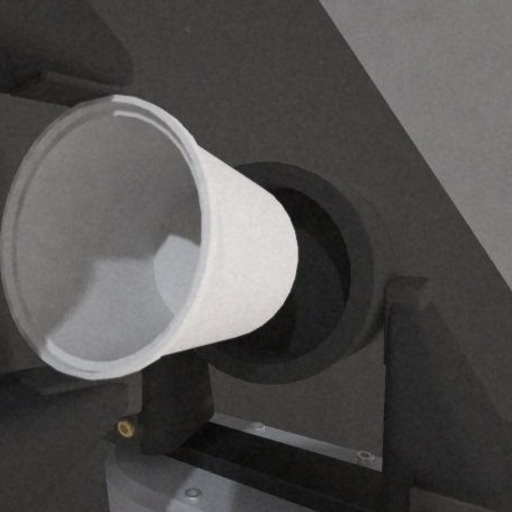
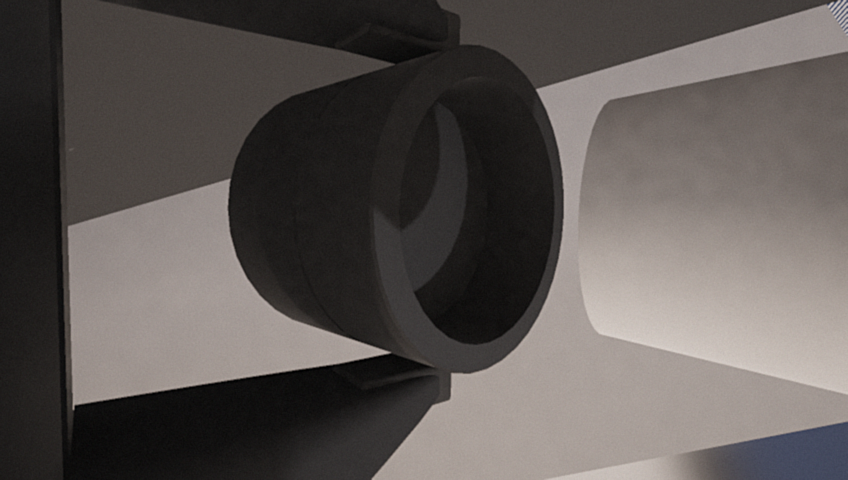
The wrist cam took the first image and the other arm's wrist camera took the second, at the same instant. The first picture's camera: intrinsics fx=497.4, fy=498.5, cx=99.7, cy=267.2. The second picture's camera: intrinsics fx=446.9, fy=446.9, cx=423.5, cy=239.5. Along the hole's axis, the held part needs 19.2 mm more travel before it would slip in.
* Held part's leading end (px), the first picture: (217, 257)
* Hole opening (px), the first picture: (253, 273)
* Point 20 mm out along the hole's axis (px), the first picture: (213, 278)
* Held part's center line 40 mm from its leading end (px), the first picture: (96, 238)
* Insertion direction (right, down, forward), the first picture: [0.67, -0.04, 0.74]
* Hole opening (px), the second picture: (493, 213)
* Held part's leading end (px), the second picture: (615, 218)
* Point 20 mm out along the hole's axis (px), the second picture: (609, 215)
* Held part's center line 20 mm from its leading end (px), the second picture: (782, 222)
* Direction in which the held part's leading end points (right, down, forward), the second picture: [-0.80, -0.05, 0.60]
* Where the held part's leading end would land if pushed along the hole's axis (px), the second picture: (507, 216)
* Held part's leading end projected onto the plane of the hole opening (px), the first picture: (255, 256)
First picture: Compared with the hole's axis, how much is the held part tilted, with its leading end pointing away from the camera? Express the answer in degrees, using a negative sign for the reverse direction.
1
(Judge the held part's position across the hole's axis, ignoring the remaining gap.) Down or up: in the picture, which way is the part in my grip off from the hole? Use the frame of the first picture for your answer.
up
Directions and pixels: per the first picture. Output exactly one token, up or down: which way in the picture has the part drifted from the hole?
up
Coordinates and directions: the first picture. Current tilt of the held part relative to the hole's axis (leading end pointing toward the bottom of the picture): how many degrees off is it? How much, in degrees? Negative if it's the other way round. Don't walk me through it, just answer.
6
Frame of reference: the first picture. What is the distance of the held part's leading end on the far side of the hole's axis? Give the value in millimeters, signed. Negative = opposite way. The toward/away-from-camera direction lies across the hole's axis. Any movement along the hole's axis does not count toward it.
-1.0
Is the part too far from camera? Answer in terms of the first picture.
No
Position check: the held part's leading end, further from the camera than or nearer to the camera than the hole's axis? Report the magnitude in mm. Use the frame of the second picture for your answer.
Further, 4.5 mm
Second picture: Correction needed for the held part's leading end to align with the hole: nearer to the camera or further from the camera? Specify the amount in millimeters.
Nearer, 4.5 mm
